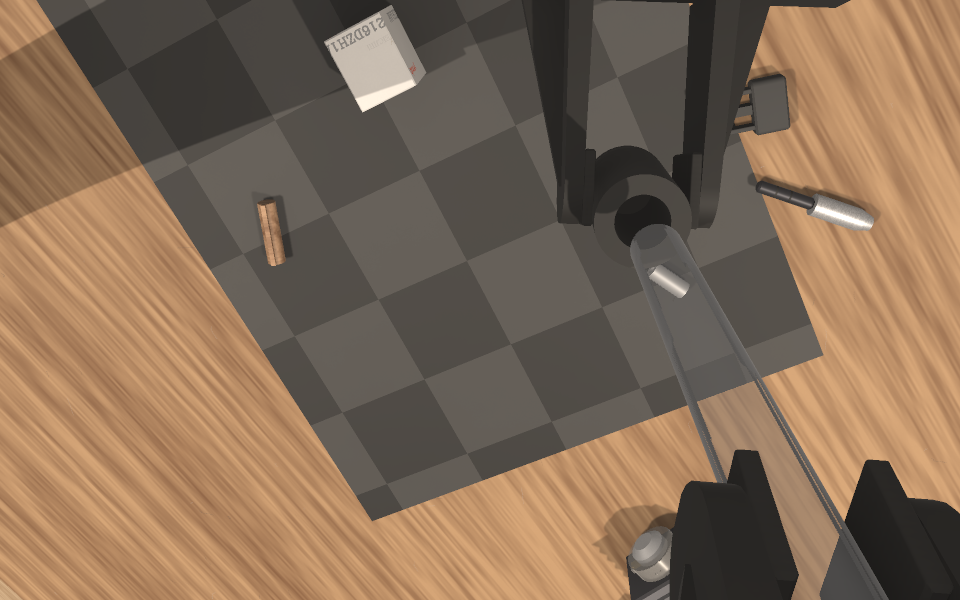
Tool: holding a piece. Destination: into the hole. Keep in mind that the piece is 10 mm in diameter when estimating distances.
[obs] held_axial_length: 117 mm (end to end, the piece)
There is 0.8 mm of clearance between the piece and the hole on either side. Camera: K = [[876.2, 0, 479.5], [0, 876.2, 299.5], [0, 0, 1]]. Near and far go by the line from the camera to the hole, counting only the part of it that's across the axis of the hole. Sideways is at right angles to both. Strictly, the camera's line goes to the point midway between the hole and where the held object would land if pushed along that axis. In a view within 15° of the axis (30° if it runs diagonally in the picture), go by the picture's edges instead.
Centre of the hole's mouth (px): (642, 222)
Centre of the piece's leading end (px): (656, 248)
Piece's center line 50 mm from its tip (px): (713, 368)
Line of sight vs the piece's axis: 21°
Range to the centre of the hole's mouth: 18.2 cm
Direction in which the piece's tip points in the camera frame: [0.03, -0.38, 0.92]
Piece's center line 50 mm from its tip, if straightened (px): (706, 351)
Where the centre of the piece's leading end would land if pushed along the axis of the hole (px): (647, 231)
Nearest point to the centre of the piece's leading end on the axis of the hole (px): (651, 239)
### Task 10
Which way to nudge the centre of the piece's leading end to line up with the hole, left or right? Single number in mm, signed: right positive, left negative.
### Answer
-0.1
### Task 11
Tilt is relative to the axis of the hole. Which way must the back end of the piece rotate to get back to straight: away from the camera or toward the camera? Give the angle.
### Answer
Toward the camera, 3°
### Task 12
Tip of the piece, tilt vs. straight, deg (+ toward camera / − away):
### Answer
3°
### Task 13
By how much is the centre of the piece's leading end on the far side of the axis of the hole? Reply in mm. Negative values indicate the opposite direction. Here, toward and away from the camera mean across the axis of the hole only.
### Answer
2.1
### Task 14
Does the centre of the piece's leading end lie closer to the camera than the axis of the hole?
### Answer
No
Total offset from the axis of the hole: 2.1 mm
